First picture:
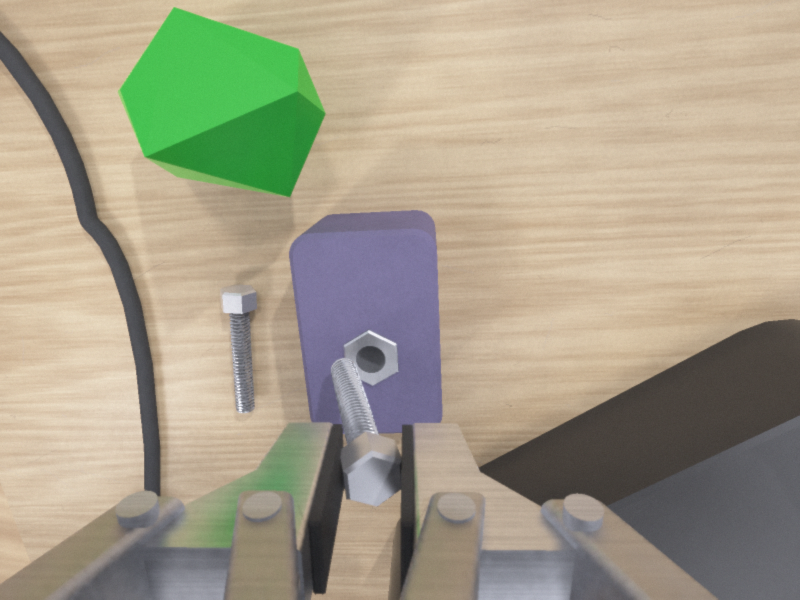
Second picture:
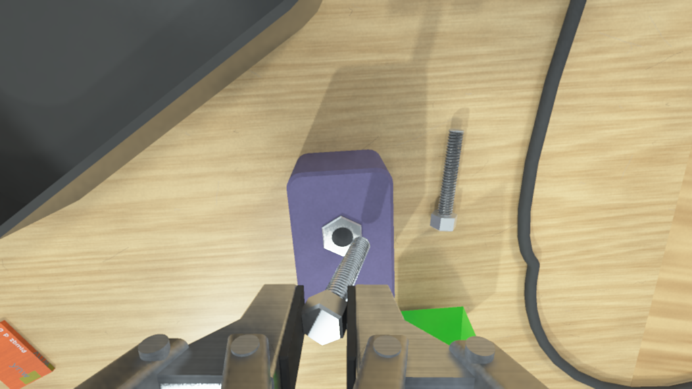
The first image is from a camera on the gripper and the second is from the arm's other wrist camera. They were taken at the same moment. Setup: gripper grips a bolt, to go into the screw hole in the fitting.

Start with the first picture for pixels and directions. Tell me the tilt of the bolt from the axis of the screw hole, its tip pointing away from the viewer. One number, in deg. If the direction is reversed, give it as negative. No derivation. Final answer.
5.0

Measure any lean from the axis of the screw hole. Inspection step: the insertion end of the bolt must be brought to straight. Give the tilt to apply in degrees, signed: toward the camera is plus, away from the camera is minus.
5.0°

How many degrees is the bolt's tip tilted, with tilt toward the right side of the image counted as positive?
-15.7°

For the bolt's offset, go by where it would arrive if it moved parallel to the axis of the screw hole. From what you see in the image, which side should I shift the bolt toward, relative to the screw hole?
The right

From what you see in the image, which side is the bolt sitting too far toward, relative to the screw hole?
The left
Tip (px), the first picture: [343, 369]
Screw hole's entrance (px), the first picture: [370, 359]
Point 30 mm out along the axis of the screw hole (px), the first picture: [352, 430]
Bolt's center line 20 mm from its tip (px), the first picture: [356, 414]
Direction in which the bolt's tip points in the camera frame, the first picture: [-0.23, -0.31, 0.92]
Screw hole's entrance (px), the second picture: [342, 237]
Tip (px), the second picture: [361, 244]
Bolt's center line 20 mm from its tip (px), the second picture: [344, 277]
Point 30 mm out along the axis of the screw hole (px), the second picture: [344, 289]
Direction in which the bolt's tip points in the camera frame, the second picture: [0.25, -0.31, 0.92]
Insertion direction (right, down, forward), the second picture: [-0.03, -0.32, 0.95]
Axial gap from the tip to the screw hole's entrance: 5.4 mm
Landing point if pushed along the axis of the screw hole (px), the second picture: [359, 237]
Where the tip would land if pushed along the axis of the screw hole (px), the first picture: [347, 359]
